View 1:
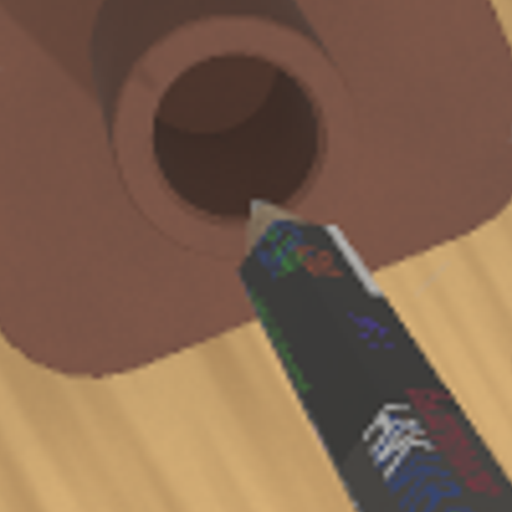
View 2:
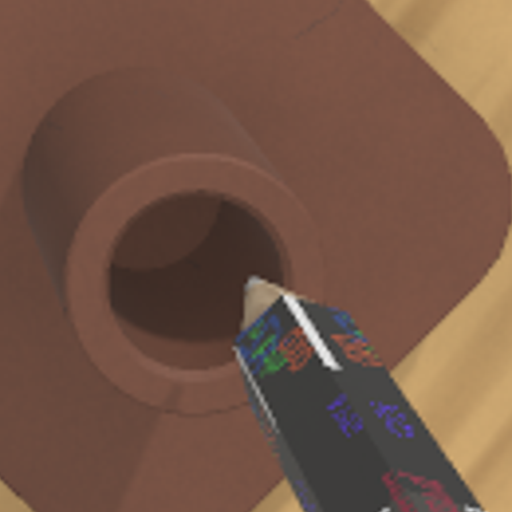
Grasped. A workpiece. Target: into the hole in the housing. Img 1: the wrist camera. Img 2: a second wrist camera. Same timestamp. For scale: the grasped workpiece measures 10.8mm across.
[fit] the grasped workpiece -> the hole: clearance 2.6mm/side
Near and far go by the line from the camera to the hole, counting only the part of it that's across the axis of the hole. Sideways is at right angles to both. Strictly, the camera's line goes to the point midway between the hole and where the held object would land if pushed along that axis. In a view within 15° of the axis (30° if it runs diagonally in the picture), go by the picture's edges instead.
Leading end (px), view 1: [257, 205]
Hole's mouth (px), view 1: [236, 138]
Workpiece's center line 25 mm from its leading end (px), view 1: [315, 303]
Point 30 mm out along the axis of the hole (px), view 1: [285, 252]
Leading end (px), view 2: [253, 283]
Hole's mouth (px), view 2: [197, 285]
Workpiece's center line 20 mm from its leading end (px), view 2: [301, 364]
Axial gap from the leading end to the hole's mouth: 6.6 mm
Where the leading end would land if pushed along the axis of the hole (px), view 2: [236, 257]
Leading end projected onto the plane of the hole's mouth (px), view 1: [247, 181]

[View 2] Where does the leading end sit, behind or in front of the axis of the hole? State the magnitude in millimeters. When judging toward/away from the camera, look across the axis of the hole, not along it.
0.3 mm in front

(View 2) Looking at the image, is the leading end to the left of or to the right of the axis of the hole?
Right

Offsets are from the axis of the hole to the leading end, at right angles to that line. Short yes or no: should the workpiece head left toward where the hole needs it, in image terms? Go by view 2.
Yes

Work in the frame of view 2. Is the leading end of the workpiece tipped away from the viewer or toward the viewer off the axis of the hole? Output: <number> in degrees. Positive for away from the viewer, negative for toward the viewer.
3

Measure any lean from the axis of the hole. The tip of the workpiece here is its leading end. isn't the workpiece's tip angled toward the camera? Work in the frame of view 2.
no

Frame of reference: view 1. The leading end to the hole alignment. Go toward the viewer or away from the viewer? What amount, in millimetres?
4.3 mm toward

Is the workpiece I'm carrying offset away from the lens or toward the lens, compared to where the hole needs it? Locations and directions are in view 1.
It's offset away from the lens.
